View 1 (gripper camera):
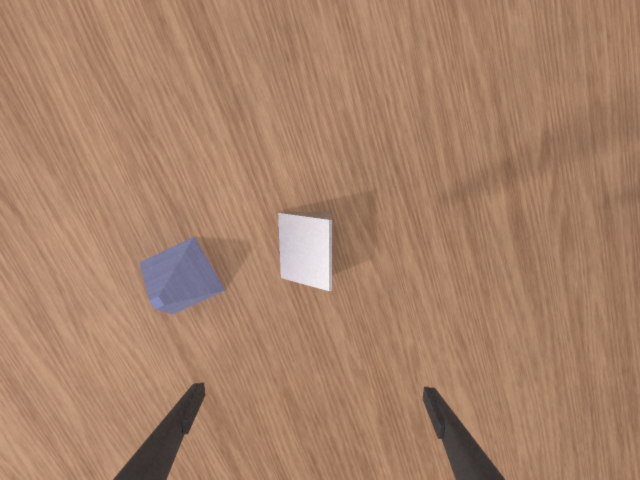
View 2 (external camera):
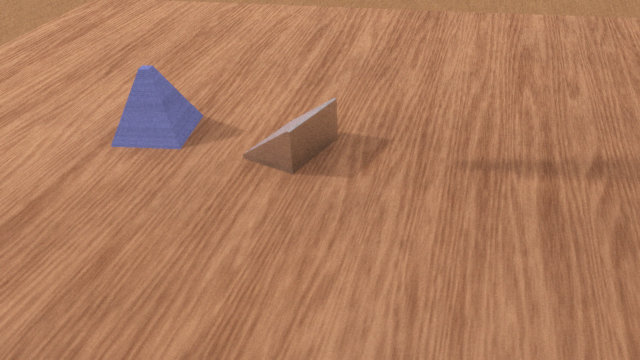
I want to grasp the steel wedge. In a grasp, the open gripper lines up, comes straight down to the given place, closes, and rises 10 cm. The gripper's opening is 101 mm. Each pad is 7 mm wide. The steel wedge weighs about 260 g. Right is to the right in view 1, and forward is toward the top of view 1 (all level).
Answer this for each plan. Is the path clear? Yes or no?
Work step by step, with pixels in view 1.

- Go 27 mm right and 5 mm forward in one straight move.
Path of the gripper's tip: (314, 390) to (373, 382)
Height above the table: 122 mm to 122 mm
Nothing is in the way.
Answer: Yes
